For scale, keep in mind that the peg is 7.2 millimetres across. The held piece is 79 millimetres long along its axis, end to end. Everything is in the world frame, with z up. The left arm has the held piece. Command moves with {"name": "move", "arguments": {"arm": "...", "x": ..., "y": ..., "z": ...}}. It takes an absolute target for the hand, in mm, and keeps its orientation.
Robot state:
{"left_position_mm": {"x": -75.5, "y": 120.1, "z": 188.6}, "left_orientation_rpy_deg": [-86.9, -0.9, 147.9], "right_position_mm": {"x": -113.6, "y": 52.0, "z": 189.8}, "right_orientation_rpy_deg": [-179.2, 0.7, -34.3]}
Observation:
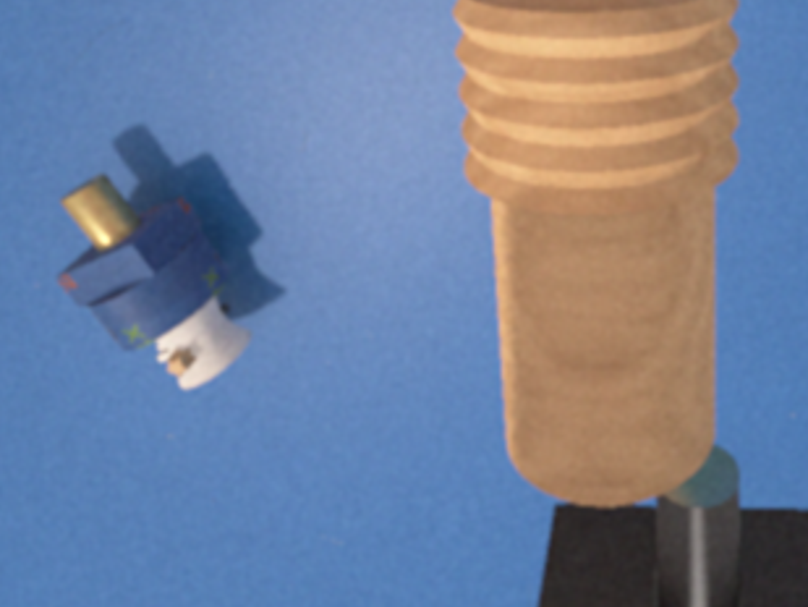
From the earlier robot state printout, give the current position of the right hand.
{"x": -113.6, "y": 52.0, "z": 189.8}
